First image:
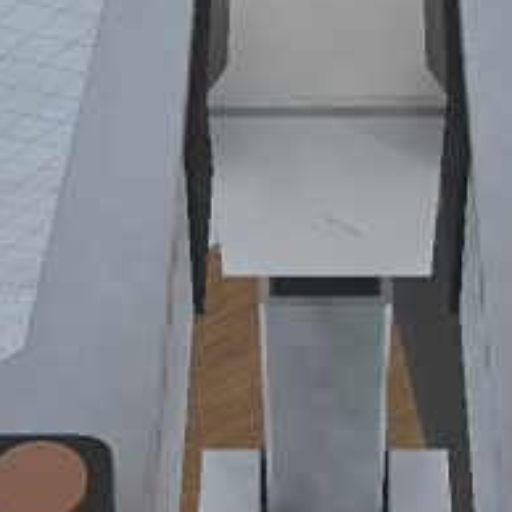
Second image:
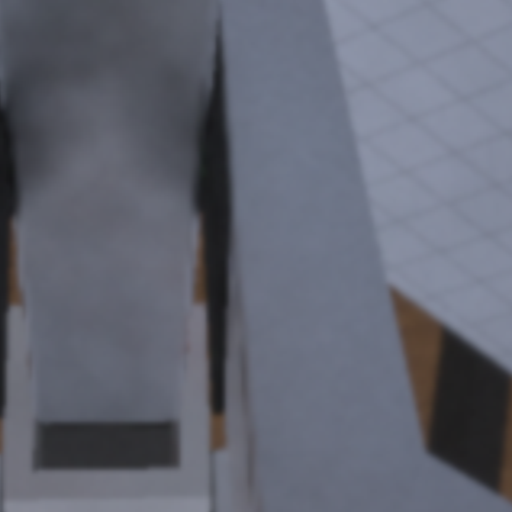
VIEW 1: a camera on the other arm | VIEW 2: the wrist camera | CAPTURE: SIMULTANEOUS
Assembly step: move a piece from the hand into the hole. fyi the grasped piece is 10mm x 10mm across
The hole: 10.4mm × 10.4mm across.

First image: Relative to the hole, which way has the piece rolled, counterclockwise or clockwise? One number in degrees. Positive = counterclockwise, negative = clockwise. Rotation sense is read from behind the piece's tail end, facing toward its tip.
0

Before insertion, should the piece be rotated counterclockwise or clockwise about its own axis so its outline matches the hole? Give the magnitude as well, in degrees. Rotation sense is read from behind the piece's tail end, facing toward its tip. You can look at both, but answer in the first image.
0°

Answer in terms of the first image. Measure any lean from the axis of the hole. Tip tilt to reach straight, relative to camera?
5° toward the camera.

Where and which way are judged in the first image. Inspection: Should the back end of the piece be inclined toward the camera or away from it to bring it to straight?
The back end should be inclined 5° away from the camera.

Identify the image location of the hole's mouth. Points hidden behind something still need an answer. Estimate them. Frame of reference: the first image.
(326, 185)

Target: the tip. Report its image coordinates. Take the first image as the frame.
(325, 248)

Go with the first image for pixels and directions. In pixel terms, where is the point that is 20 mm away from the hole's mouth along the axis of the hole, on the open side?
(326, 309)

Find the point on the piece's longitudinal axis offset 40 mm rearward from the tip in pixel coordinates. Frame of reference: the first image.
(325, 489)

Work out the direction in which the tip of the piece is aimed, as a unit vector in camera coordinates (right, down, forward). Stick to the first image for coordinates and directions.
[0.00, -0.66, -0.75]

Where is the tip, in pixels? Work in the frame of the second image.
(107, 349)

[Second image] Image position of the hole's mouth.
(106, 399)

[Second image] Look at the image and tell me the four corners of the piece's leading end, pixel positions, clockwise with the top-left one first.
(33, 279), (179, 278), (182, 420), (33, 422)

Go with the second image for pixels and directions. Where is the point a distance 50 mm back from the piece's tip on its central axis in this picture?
(104, 44)

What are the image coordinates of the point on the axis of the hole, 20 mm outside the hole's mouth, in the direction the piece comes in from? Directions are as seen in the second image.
(104, 285)

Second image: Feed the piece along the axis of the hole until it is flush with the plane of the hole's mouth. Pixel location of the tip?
(107, 400)

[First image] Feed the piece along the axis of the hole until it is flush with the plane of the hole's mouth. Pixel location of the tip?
(325, 186)

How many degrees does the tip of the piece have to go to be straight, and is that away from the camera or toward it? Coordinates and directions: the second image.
5°, toward the camera

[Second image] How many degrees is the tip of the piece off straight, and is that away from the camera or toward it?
5°, away from the camera
